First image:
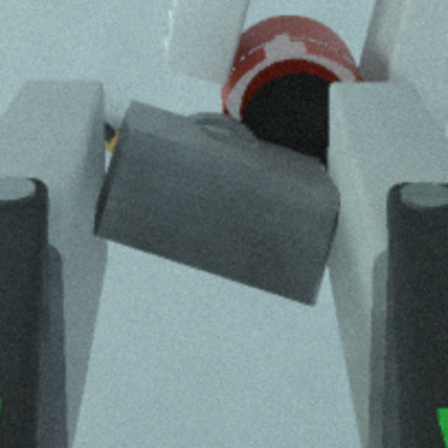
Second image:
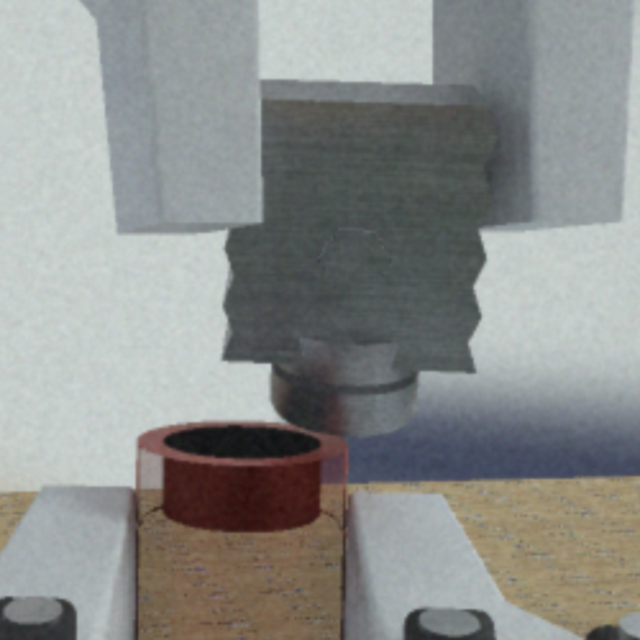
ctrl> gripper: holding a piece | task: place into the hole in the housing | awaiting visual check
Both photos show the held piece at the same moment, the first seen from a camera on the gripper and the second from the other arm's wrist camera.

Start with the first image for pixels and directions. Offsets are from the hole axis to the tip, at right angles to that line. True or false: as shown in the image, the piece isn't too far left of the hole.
False

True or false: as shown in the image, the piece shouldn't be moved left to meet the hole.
True

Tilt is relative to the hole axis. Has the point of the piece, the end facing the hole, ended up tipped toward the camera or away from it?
Away from it

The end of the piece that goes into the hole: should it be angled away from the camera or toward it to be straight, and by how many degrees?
Toward the camera, 12°

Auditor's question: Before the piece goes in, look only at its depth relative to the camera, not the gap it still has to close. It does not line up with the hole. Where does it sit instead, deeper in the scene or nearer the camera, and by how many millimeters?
Deeper in the scene, 3.9 mm

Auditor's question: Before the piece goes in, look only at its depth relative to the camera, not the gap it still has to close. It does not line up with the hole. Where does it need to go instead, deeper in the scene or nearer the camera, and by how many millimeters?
Nearer the camera, 3.9 mm

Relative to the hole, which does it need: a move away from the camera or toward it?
toward

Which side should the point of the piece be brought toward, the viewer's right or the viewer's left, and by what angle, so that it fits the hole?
The viewer's right, 3°
